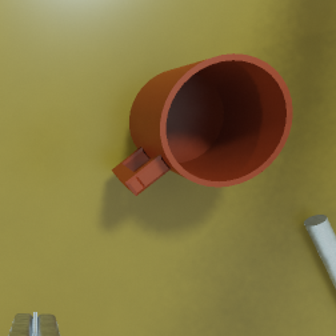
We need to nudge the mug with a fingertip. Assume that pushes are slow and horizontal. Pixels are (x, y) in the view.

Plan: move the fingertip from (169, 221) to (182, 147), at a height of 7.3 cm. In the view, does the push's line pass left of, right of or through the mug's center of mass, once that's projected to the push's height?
Left of it

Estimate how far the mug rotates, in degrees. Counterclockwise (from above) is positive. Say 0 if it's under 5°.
-12
